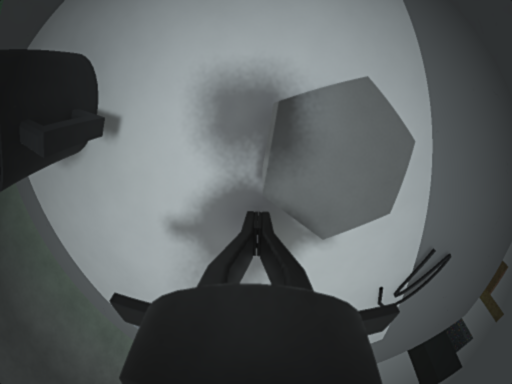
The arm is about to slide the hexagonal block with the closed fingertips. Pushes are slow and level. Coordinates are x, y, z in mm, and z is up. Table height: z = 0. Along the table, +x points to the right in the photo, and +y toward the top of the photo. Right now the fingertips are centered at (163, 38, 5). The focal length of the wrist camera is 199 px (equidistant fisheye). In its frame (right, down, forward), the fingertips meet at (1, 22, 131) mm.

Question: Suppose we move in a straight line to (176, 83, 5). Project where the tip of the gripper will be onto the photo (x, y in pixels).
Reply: (280, 160)

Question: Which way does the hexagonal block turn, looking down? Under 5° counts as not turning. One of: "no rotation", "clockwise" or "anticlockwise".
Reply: clockwise
